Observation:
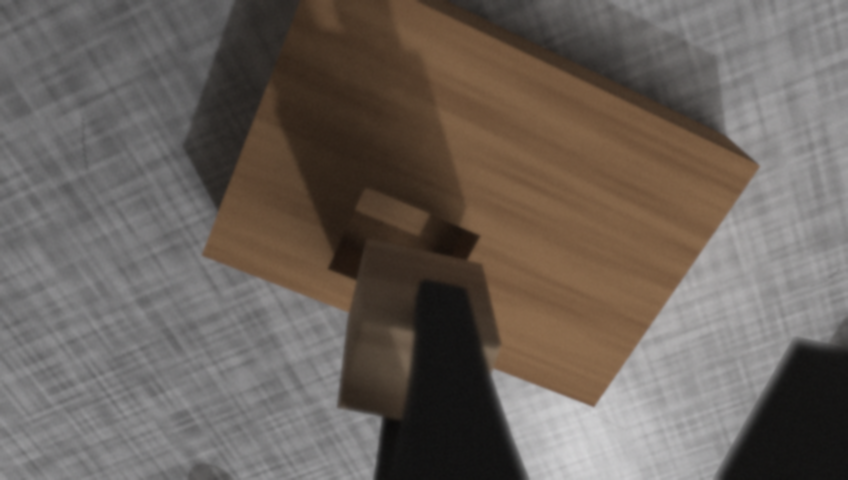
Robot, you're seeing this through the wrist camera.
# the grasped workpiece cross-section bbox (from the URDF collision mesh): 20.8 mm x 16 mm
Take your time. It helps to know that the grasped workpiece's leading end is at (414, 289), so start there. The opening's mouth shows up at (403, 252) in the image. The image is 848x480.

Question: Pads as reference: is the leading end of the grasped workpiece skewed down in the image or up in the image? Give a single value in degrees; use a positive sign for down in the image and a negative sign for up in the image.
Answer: 5
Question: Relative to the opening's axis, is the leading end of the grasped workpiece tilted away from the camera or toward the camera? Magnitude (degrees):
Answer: away, 3 degrees
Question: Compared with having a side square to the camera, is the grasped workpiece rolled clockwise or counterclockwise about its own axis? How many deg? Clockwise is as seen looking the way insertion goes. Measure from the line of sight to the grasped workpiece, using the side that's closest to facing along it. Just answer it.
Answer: clockwise, 16 degrees
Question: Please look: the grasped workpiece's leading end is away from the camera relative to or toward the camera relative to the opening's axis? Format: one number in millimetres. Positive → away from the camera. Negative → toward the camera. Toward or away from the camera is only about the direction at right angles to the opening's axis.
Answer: 3.4
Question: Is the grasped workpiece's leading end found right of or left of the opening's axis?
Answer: right
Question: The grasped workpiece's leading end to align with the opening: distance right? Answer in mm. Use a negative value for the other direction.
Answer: -2.0
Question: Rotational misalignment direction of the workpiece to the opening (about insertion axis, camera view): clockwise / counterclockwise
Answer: counterclockwise
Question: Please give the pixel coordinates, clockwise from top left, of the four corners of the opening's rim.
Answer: (365, 186), (480, 235), (438, 313), (327, 269)
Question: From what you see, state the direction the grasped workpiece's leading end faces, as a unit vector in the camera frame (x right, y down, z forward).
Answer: [-0.03, -0.39, 0.92]
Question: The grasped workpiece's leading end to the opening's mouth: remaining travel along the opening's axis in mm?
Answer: 8.0 mm
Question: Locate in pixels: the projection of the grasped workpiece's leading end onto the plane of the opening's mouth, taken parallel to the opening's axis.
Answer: (413, 268)
